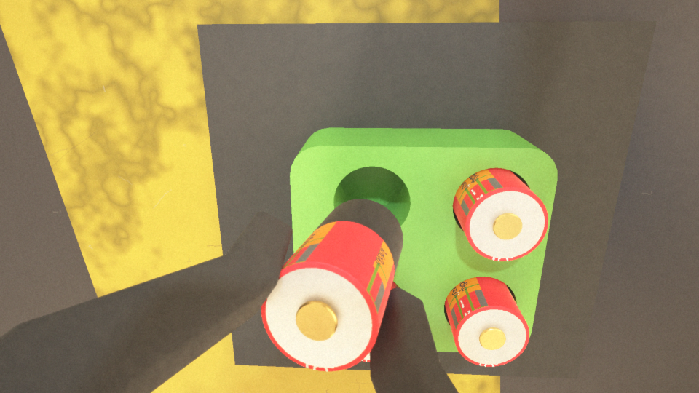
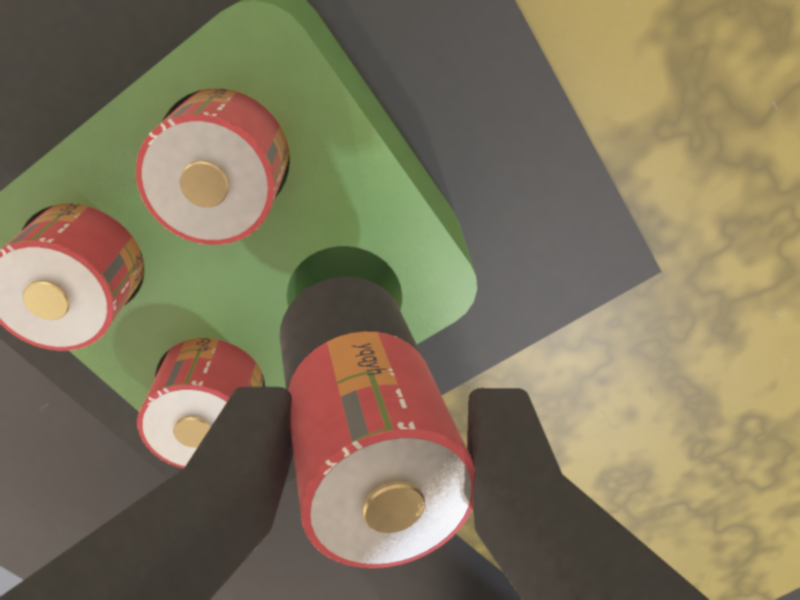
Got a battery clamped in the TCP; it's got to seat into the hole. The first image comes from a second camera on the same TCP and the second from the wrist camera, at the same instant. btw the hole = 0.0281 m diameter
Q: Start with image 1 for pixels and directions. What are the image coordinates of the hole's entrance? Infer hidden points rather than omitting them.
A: (371, 203)
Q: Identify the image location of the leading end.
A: (362, 237)
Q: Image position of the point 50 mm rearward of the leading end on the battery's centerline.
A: (317, 319)
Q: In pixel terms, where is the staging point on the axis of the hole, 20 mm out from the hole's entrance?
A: (371, 225)
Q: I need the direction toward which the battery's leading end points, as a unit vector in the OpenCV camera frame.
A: [0.23, -0.25, 0.94]
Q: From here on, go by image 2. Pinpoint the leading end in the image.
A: (342, 332)
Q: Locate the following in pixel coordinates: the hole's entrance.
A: (344, 298)
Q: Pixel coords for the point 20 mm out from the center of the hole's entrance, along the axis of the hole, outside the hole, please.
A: (341, 343)
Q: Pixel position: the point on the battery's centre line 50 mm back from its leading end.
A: (393, 504)
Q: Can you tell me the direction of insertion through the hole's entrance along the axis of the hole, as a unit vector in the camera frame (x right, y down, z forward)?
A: [-0.04, -0.49, 0.87]
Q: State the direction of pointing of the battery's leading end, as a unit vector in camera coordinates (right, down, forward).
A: [-0.22, -0.45, 0.87]
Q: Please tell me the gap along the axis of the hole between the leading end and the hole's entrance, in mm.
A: 22 mm
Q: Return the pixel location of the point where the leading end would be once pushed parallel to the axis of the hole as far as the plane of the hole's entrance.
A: (345, 282)
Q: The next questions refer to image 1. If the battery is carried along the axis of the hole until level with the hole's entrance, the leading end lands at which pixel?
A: (364, 211)
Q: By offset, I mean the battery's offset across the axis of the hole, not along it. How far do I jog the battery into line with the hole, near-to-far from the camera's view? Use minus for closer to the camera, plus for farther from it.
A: -3 mm
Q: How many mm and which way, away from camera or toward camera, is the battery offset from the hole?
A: 3 mm away from the camera.
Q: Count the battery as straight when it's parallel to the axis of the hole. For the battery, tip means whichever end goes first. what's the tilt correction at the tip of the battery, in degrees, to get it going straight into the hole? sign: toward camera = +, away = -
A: +4°
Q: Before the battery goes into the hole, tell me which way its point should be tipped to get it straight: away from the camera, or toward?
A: Toward
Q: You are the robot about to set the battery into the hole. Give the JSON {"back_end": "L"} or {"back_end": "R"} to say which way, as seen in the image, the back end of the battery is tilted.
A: {"back_end": "L"}
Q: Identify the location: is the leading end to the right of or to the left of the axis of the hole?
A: Left
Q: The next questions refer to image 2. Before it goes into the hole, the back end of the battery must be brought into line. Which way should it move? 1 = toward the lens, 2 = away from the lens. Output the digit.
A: 2
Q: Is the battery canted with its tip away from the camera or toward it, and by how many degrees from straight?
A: Tip away from the camera, 3°
